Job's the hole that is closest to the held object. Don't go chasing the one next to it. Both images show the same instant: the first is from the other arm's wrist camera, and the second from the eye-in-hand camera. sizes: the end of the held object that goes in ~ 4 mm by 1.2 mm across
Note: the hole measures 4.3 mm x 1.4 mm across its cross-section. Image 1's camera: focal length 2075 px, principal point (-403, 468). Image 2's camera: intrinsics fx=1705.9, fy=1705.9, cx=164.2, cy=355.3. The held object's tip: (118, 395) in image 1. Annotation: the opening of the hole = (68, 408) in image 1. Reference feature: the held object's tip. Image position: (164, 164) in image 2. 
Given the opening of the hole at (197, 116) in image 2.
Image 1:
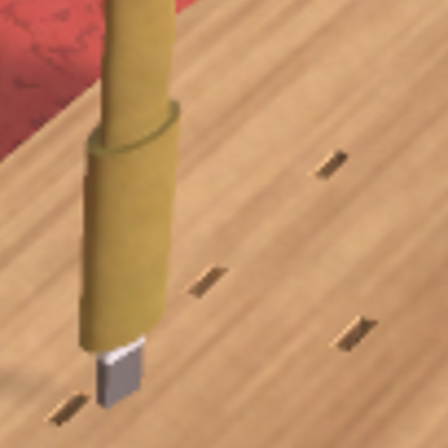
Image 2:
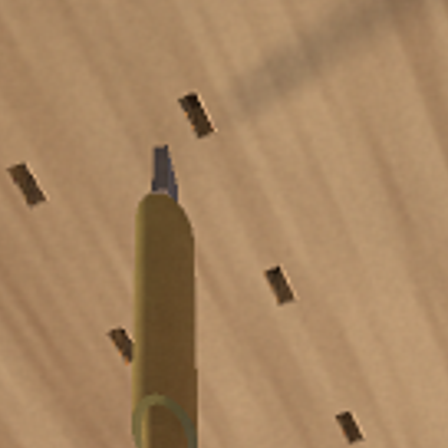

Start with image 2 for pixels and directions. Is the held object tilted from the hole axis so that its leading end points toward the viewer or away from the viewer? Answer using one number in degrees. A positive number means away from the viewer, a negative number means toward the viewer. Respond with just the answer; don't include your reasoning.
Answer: -1
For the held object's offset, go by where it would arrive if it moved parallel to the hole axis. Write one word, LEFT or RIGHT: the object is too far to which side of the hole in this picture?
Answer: LEFT
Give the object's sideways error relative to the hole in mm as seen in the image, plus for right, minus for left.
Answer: -3.3 mm
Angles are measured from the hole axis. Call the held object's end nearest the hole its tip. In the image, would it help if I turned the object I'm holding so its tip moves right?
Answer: No
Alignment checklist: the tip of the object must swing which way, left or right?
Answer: left
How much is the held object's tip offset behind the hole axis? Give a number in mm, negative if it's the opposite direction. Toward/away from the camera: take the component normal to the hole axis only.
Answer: 2.8
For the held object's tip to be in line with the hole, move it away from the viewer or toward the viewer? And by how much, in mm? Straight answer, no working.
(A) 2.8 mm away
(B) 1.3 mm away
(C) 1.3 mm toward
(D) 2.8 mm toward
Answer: D
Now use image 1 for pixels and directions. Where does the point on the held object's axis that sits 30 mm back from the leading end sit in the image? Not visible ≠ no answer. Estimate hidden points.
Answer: (134, 116)
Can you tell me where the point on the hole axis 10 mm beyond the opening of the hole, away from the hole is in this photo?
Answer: (59, 319)
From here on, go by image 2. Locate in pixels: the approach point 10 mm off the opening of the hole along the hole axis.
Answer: (214, 193)
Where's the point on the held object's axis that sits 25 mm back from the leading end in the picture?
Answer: (165, 394)
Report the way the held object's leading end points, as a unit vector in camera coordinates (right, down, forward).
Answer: [0.00, -0.72, 0.69]
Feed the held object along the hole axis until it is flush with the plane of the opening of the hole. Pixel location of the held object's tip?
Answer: (162, 152)
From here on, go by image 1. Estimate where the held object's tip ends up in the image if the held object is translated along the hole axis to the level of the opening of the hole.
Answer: (119, 410)
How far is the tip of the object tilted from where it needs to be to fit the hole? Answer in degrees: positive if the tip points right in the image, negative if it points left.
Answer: -6°
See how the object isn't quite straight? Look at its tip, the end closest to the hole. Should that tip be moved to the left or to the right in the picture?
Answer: Right
